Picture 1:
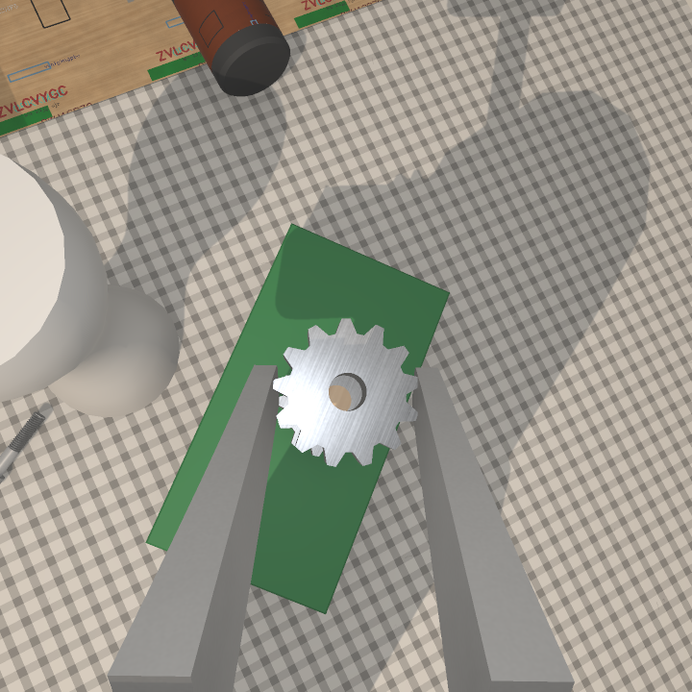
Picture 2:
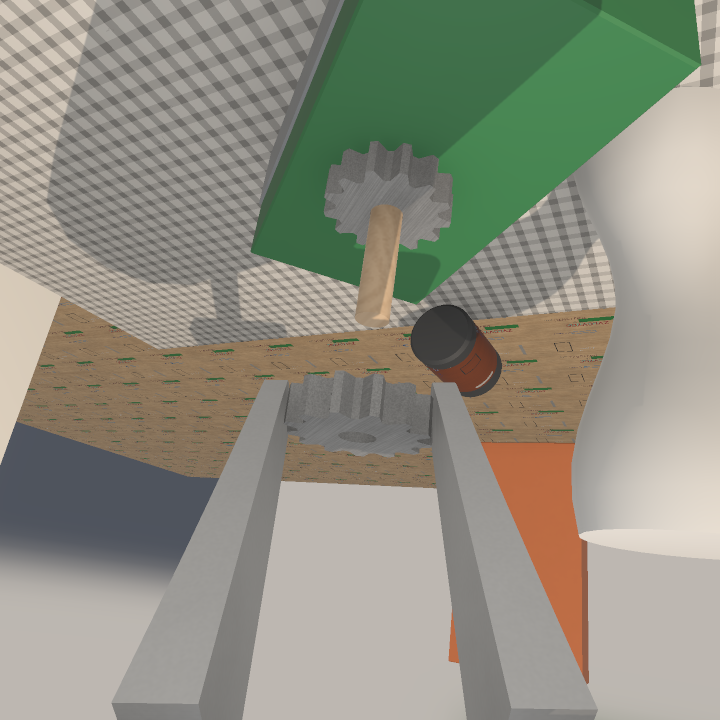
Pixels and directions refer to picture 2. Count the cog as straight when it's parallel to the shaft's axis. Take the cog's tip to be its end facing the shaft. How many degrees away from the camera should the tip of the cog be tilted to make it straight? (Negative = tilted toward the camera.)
-2°
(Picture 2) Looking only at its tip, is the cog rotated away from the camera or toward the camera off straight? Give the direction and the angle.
Away from the camera, 2°
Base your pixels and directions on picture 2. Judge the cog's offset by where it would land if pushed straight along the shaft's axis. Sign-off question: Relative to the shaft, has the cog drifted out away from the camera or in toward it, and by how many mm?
Out away from the camera, 0.7 mm
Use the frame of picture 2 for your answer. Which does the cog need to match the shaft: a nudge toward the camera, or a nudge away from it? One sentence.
It needs a nudge toward the camera.
